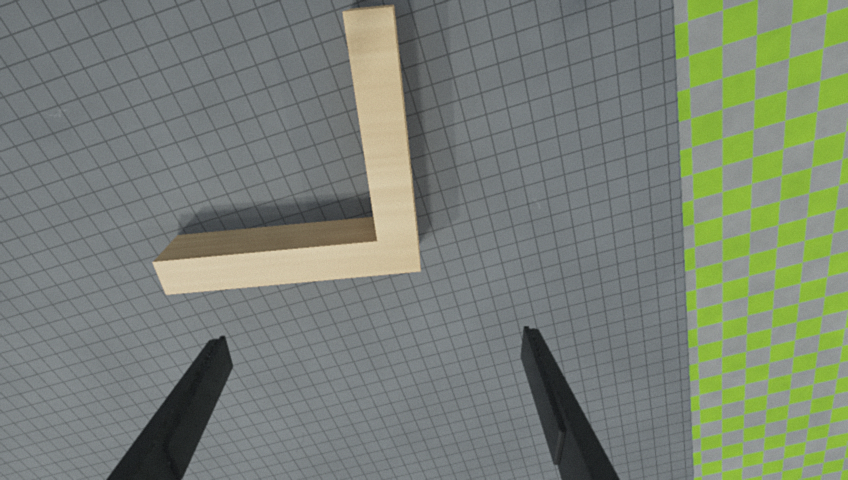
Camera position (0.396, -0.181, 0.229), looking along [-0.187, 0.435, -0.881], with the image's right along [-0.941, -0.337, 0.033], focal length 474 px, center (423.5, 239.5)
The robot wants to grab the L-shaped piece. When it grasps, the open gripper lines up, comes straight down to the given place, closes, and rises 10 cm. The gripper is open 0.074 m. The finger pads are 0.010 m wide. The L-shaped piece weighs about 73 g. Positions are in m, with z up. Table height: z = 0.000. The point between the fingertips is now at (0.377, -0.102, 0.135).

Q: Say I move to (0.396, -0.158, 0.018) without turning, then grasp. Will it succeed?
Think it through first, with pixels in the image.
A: Open fingertips: (297, 48) and (476, 44)
Their height above the table: 0.018 m
Way in: clear.
The fingers overlap it by 0.010 m from their tips.
Width at the pads: 0.018 m
Once gripped, the pads press on it head-on.
Weight: about 73 g
Center of mass: (331, 202), 0.075 m horizontally from the middle of where it's gripped
The pads can hold that.
Answer: Yes

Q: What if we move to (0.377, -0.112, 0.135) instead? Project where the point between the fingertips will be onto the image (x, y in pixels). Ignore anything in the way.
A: (386, 315)

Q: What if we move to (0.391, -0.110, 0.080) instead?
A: (351, 212)

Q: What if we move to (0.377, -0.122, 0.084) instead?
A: (402, 199)
